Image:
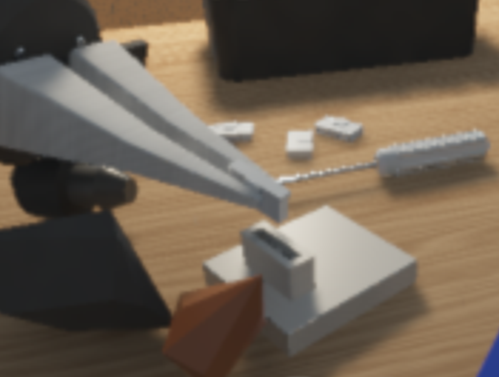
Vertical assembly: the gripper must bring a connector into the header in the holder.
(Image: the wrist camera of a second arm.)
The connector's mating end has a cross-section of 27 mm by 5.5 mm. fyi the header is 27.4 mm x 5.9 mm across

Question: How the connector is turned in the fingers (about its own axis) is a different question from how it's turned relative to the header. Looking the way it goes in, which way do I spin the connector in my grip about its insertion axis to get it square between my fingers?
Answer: Counterclockwise
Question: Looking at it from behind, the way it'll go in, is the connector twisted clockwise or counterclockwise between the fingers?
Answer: clockwise
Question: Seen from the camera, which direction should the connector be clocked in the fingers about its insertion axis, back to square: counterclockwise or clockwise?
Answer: counterclockwise
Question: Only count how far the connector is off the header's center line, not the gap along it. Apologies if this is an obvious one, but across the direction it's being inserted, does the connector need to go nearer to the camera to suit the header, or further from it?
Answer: nearer
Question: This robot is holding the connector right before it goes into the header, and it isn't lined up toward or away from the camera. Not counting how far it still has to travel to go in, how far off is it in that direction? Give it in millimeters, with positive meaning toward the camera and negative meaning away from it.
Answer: -18 mm
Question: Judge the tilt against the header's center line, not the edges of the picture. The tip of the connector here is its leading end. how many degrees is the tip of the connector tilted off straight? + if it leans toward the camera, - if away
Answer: -12°
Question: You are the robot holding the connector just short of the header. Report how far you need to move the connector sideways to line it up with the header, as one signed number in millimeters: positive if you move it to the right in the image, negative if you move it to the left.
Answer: +5 mm
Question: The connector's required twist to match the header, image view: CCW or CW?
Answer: CW
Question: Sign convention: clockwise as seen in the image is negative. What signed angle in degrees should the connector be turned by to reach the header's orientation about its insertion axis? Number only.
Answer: -11
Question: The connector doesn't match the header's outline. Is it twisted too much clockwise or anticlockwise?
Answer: anticlockwise
